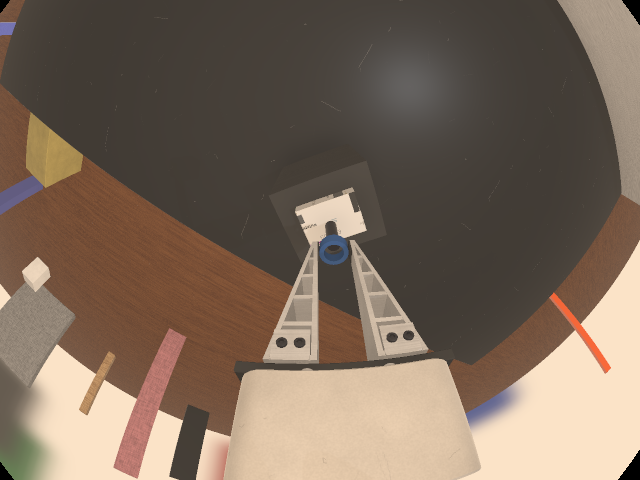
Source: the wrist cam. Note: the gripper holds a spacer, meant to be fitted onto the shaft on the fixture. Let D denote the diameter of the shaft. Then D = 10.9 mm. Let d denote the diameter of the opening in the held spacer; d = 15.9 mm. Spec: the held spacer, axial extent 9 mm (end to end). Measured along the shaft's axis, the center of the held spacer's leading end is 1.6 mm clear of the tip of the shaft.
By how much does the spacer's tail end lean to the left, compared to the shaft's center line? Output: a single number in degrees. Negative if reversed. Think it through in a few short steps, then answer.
Leading end at (333, 246)
10 mm back along its center line: (334, 253)
If it were straight, that would be at (334, 253)
The difference has a component of 0.5 px to the left
At about 1.28 px/mm, that's 0.5 / 1.28 = 0.4 mm
Its tail end leans asin(0.4 / 10) = 2° that way, so its leading end points to the right
Answer: 2

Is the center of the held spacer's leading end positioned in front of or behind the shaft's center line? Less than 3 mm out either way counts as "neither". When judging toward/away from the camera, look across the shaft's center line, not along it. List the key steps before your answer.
Leading end at (333, 246), shaft at (333, 245)
Gap along the axis ≈ 1.6 mm
Pushed straight on, it lands at (333, 245)
Its miss has a component of 0.0 px away from the viewer
Scale that way ≈ 1.03 px/mm
Offset = 0.0 / 1.03 = 0.0 mm
Answer: neither

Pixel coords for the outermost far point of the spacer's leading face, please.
(335, 257)

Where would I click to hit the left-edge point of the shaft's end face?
(327, 246)

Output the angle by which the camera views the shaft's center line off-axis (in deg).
32°

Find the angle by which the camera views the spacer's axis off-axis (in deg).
34°

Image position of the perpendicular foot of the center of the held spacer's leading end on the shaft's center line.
(333, 246)
